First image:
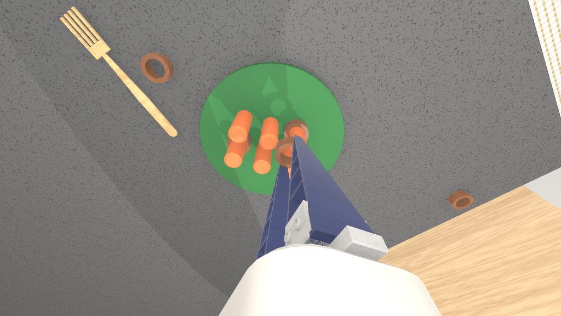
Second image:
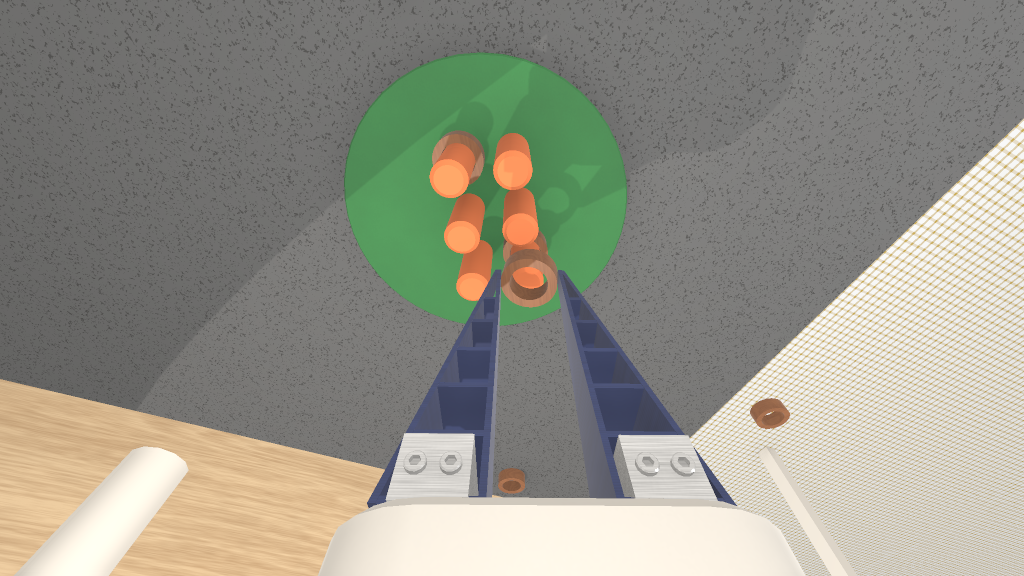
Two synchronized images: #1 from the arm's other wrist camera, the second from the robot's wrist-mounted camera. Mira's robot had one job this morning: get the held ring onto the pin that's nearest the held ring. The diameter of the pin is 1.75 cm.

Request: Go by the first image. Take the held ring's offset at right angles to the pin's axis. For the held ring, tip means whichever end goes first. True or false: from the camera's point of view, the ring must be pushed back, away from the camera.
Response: True

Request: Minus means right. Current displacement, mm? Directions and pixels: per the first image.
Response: 7.3 mm

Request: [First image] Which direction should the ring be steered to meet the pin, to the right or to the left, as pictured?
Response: It should be steered to the right.

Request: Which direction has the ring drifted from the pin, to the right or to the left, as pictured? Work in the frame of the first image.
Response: It has drifted to the left.

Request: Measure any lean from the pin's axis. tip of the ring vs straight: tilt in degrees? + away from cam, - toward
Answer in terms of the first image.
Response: -6.0°

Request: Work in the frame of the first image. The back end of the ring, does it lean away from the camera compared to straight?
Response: Yes
